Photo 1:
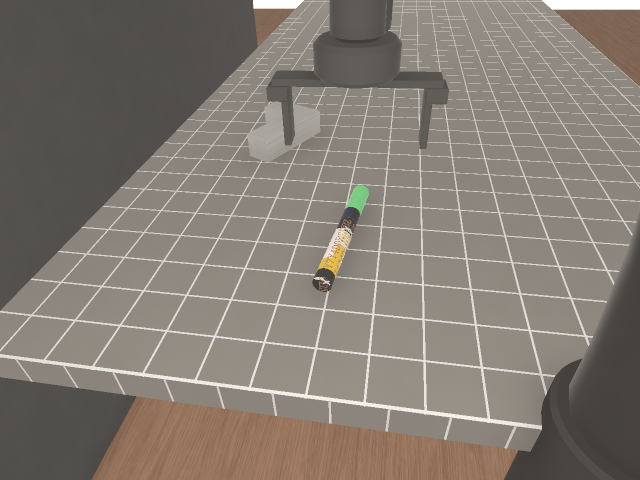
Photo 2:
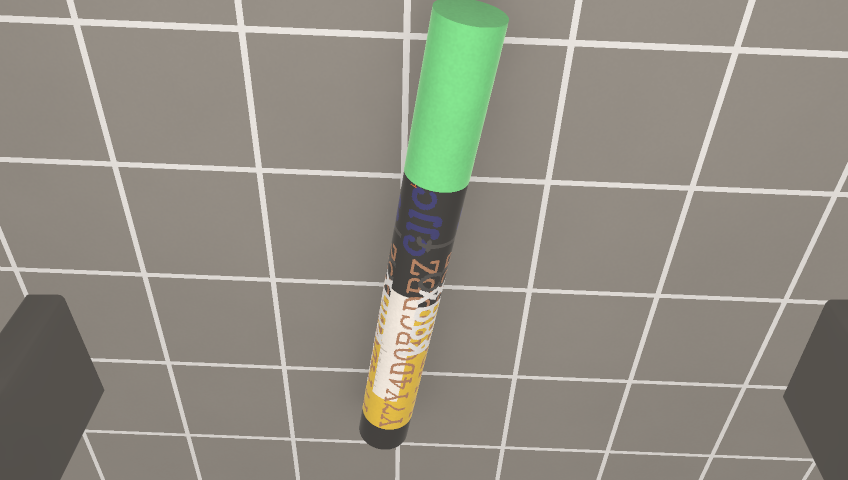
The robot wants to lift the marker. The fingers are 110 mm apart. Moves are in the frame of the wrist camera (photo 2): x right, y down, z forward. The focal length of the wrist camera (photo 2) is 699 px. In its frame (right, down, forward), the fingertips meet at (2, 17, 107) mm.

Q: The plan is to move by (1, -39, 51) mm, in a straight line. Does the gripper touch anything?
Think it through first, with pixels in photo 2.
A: Path of the gripper's tip: (439, 347) to (440, 141)
Height above the table: 77 mm to 13 mm
Nothing is in the way.
Answer: No.

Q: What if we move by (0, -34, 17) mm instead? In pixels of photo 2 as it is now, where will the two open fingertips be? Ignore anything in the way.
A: (130, 141) and (747, 141)

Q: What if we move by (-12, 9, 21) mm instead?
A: (79, 376) and (676, 381)

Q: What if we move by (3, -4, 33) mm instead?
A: (182, 301) and (729, 304)

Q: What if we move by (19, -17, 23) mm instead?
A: (245, 235) and (839, 237)

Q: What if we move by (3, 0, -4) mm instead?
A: (92, 348) and (833, 354)

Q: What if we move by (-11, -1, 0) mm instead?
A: (14, 341) and (728, 346)
